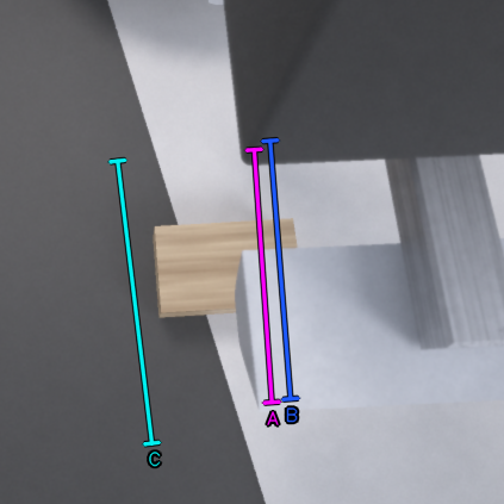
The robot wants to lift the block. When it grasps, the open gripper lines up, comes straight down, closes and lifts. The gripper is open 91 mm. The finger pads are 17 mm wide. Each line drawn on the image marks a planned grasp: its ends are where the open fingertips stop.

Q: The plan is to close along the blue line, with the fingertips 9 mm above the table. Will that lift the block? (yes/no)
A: yes
